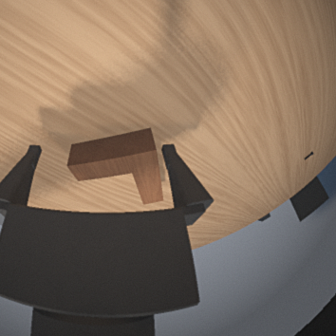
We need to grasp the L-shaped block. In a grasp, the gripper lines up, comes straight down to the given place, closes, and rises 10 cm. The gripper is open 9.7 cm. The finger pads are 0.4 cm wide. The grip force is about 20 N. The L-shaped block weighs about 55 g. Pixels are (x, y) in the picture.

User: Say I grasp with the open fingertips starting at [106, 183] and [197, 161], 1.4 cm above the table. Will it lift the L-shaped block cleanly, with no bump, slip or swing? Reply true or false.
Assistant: true
